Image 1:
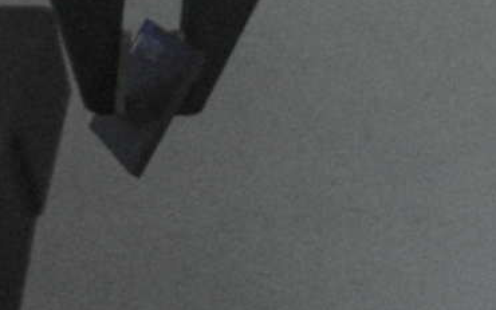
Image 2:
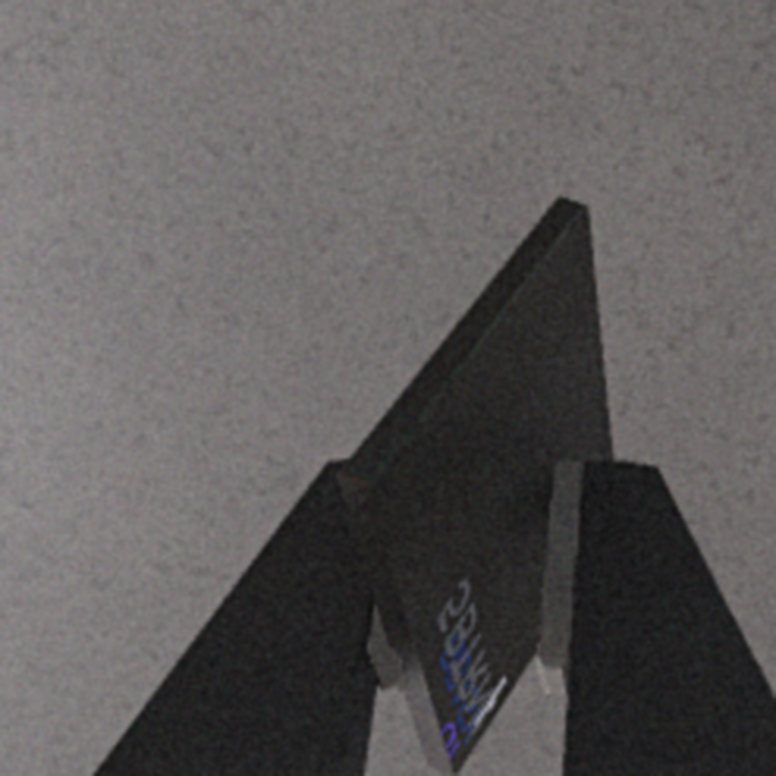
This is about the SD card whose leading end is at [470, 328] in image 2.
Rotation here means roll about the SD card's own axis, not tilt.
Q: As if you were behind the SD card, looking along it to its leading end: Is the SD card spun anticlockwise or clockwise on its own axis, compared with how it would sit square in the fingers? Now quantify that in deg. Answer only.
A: 25° anticlockwise
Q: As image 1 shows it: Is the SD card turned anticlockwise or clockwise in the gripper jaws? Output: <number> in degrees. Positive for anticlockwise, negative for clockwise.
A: -25
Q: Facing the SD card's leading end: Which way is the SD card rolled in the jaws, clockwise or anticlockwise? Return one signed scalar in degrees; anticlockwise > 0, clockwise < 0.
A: -25
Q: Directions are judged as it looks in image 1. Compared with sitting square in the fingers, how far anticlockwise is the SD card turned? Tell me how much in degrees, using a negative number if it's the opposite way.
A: -25
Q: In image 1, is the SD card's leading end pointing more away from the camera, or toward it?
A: Toward
